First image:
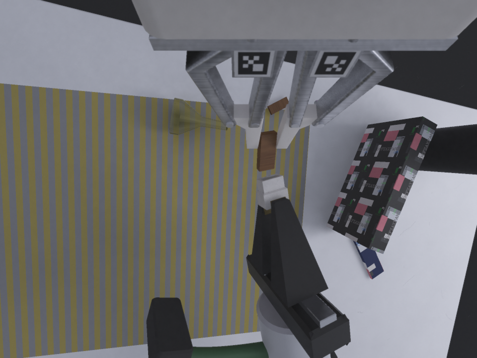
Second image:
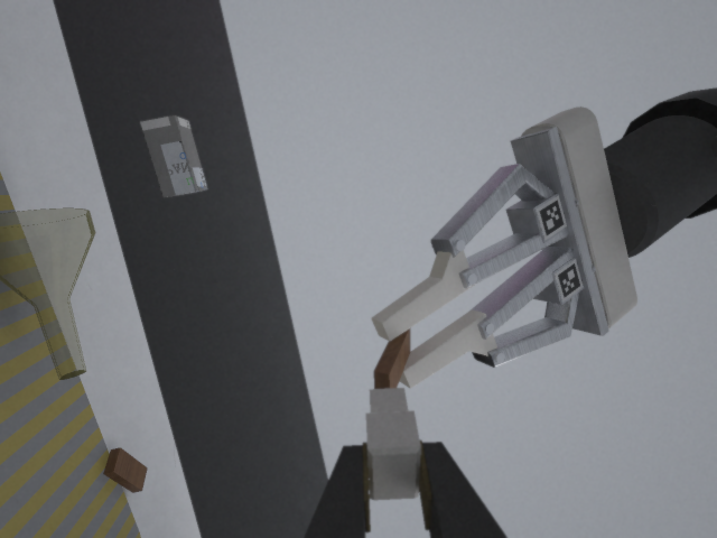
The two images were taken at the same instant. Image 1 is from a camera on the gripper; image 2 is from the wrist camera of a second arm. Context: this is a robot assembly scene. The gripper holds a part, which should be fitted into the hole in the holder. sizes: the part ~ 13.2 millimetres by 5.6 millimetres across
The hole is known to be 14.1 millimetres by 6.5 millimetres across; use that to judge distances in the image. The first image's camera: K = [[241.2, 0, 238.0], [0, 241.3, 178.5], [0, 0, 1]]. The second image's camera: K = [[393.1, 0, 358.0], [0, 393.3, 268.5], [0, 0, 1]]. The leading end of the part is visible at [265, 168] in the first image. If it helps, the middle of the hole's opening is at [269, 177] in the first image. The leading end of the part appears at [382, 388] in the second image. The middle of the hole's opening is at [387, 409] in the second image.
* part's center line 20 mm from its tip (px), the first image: [266, 145]
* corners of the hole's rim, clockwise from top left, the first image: [260, 178], [275, 174], [279, 175], [263, 180]
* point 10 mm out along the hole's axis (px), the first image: [267, 165]
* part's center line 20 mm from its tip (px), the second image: [397, 353]
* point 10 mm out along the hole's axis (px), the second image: [384, 387]
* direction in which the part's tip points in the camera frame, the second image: [-0.34, 0.41, -0.85]
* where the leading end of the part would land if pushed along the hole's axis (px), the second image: [383, 405]
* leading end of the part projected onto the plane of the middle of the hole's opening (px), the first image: [266, 177]
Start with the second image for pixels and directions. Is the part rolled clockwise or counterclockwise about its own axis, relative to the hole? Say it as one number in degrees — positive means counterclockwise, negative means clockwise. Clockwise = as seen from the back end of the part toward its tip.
-1
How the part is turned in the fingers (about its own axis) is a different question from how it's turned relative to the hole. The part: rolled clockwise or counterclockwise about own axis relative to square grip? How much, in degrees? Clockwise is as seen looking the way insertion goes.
21 deg counterclockwise
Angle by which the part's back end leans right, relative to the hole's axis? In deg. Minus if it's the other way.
21
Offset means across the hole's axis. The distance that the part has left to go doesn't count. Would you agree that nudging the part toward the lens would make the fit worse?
Yes
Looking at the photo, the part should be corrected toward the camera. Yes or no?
No
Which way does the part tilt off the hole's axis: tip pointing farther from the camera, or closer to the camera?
closer
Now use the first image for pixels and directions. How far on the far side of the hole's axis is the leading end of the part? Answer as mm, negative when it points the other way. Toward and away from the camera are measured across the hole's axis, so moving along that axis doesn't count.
0.2
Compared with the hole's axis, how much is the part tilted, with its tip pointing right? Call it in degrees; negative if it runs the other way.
-11
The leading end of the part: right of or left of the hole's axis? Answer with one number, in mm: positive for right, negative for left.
-2.3
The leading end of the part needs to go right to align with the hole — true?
yes
